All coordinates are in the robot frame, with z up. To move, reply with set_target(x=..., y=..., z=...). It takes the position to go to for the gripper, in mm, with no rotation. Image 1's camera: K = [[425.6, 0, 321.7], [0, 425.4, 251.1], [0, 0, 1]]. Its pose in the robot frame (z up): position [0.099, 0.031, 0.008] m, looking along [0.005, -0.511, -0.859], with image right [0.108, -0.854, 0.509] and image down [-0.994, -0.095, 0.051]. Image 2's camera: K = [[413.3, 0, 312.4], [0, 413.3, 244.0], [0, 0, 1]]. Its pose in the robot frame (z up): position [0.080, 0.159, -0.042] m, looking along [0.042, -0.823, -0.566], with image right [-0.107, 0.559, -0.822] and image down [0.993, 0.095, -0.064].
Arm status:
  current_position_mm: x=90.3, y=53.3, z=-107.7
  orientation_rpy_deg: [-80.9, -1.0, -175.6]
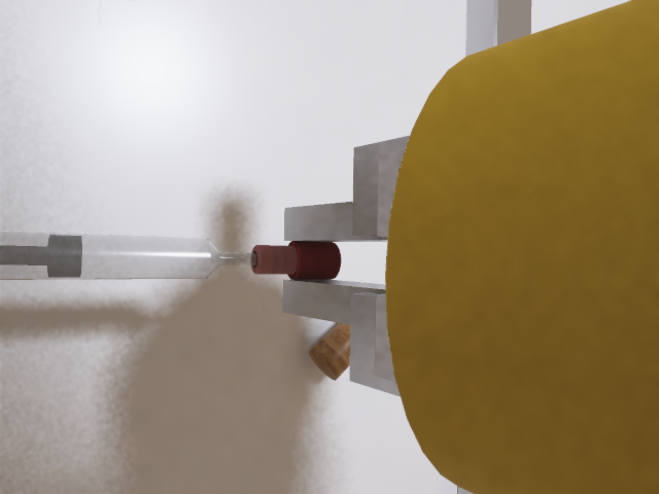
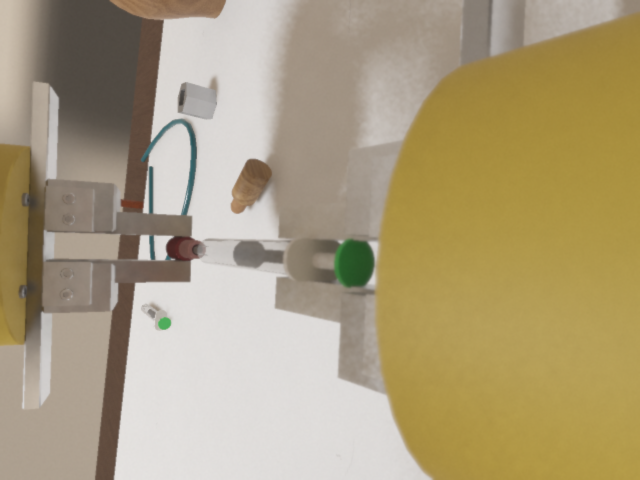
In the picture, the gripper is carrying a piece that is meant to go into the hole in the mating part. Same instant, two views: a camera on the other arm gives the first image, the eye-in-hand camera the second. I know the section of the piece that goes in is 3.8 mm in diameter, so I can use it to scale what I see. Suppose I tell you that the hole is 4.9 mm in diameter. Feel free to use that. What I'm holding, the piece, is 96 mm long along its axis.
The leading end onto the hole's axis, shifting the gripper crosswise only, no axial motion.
set_target(x=90.2, y=53.3, z=-108.0)
